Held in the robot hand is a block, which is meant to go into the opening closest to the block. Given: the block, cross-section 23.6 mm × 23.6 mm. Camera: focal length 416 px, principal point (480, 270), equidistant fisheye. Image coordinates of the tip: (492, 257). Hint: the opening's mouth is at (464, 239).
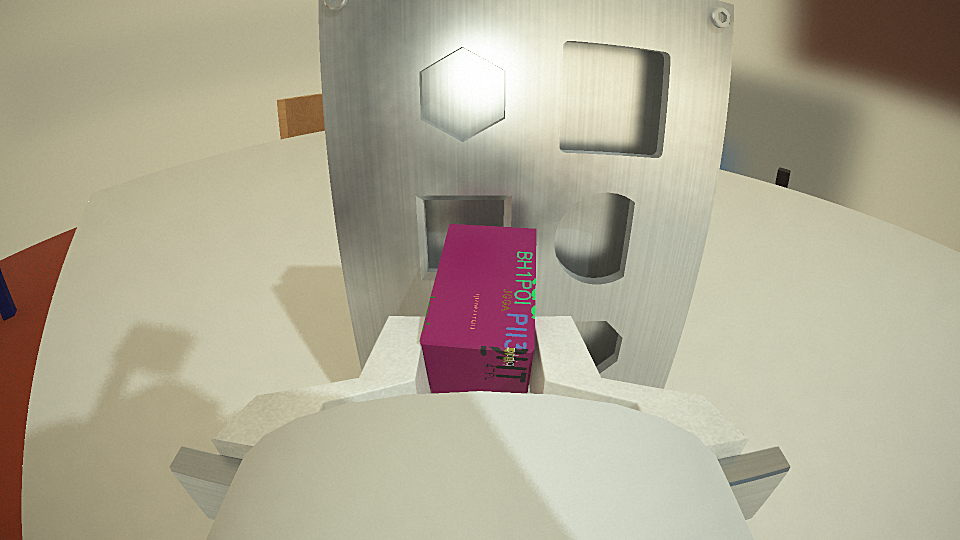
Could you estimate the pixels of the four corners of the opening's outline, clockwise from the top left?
(422, 202), (505, 201), (503, 275), (427, 275)
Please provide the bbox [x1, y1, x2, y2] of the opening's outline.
[422, 201, 505, 275]
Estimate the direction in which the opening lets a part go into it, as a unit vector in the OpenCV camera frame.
[0.00, -0.45, 0.89]
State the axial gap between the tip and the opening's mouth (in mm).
7.8 mm
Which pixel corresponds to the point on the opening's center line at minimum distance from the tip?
(463, 250)
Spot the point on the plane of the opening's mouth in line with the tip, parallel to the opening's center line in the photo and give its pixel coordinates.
(491, 246)
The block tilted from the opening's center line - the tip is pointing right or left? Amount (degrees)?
right, 6 degrees
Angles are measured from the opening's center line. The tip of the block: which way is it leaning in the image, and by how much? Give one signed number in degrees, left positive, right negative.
-6°
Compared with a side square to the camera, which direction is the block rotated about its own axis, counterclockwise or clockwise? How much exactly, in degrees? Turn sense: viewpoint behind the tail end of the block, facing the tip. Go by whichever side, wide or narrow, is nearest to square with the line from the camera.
counterclockwise, 5 degrees
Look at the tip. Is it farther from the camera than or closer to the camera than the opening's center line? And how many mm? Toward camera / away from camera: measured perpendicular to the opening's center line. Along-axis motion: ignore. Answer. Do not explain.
farther, 2.1 mm
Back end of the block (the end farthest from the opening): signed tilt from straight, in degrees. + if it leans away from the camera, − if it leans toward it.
17°
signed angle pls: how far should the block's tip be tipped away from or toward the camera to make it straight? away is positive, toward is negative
+17°
